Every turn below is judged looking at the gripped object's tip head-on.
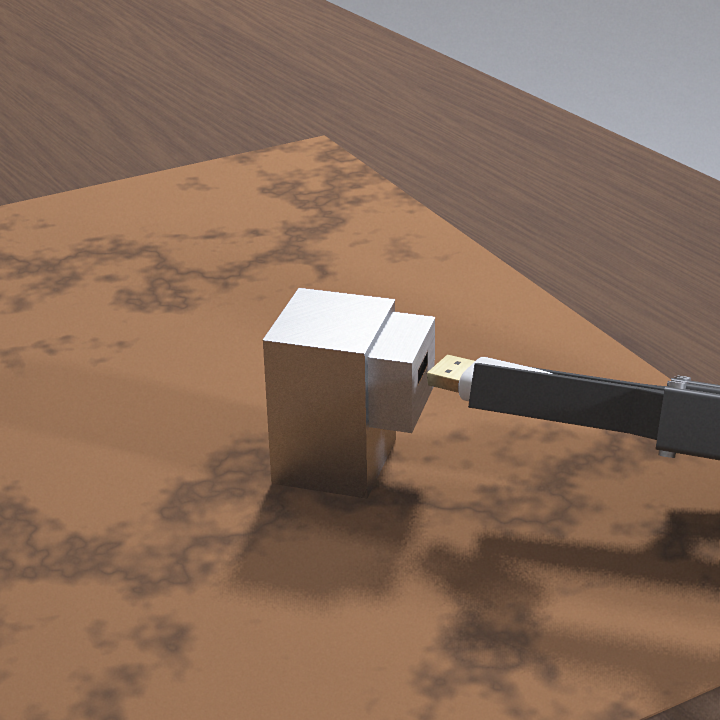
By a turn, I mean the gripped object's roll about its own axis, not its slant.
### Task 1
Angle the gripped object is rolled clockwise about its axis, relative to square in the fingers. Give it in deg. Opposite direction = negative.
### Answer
31

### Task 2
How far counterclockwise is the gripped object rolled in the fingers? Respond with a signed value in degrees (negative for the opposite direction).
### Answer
-31
